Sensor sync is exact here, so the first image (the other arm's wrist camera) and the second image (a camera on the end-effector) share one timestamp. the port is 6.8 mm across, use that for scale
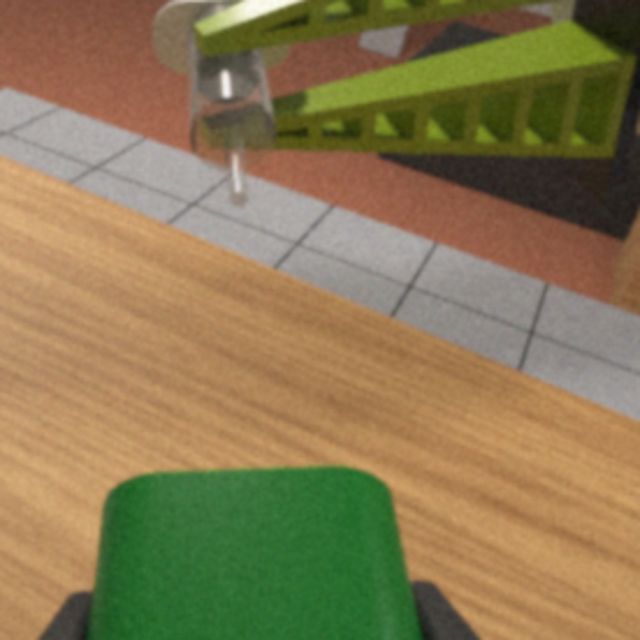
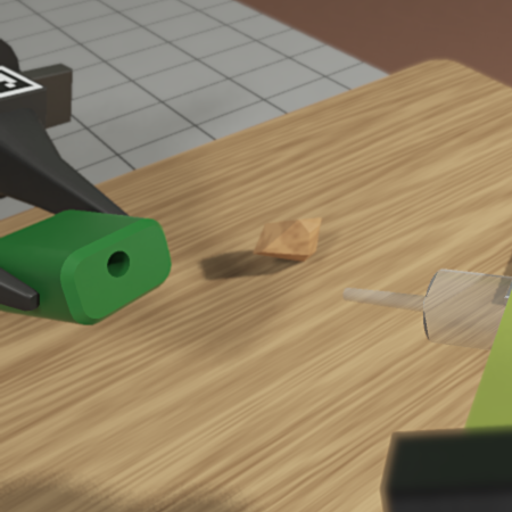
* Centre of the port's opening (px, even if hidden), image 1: (261, 500)
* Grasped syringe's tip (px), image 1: (238, 199)
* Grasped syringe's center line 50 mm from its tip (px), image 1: (226, 75)
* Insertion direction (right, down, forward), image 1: [0.00, 0.60, -0.80]
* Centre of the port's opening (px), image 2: (118, 264)
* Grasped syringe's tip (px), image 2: (346, 294)
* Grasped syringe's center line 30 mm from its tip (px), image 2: (469, 309)
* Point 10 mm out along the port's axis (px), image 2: (150, 268)
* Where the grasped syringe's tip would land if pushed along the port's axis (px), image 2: (121, 264)
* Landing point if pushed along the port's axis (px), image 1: (254, 504)

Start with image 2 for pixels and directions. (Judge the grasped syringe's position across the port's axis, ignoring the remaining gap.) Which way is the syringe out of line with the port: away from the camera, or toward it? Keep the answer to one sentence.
It is out of line away from the camera.

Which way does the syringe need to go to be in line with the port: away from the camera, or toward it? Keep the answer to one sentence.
It needs to go toward the camera.

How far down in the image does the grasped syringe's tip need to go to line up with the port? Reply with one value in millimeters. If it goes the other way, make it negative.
0.0

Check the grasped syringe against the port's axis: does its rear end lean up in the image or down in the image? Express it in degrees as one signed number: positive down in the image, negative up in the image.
0

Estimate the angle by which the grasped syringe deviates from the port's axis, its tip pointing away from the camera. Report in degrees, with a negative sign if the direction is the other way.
-1
